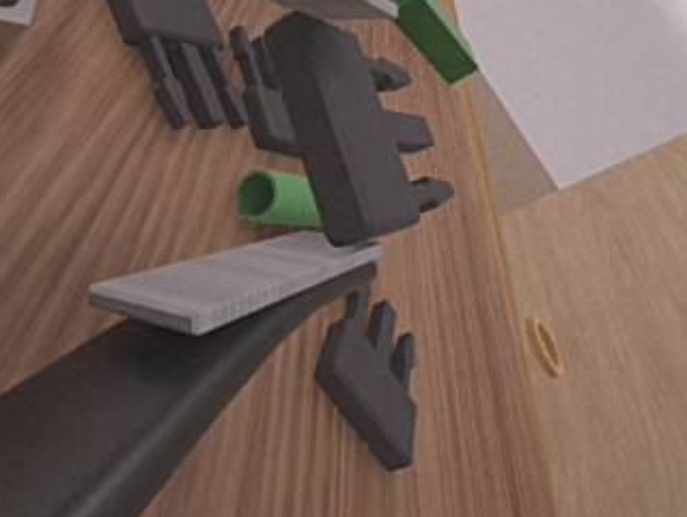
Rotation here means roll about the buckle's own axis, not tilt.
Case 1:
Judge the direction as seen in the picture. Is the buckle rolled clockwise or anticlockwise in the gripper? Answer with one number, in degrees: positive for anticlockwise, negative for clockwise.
26
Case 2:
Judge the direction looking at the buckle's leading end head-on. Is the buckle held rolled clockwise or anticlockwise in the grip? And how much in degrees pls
clockwise, 26 degrees
